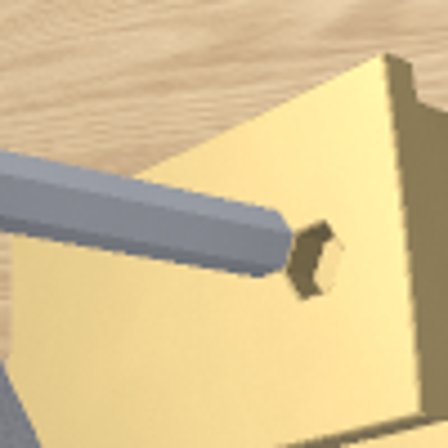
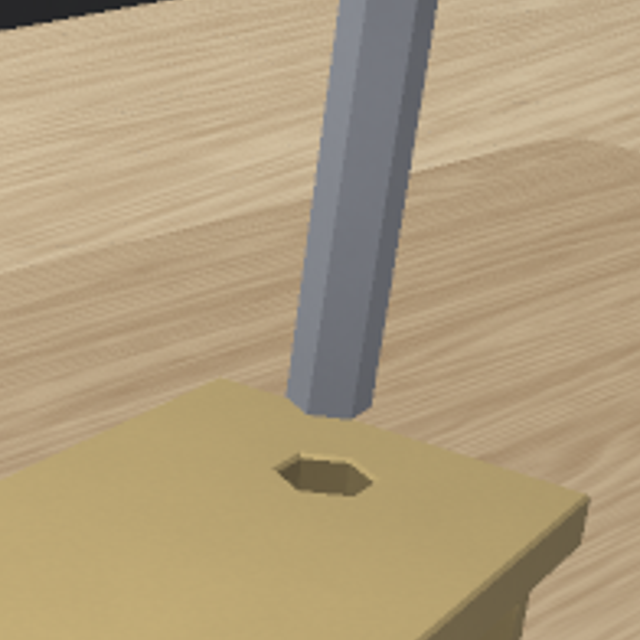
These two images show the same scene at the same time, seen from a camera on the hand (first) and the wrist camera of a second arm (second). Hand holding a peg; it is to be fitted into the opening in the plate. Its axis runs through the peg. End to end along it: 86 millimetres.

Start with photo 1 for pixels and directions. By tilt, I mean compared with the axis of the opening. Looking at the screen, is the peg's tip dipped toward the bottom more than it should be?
No
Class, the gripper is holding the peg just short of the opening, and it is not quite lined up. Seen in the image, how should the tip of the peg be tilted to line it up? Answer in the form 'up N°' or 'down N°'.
down 3°
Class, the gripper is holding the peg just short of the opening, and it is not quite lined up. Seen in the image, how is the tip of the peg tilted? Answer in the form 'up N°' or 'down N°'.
up 3°
